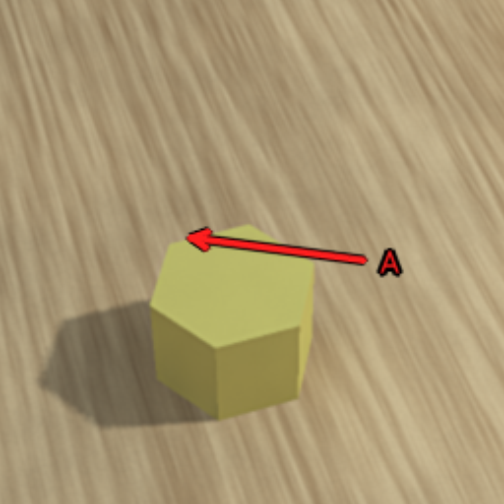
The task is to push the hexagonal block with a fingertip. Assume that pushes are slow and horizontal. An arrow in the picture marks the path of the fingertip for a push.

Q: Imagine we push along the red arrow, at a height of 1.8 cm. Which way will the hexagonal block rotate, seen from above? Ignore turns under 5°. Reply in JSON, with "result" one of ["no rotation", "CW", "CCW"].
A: {"result": "CCW"}
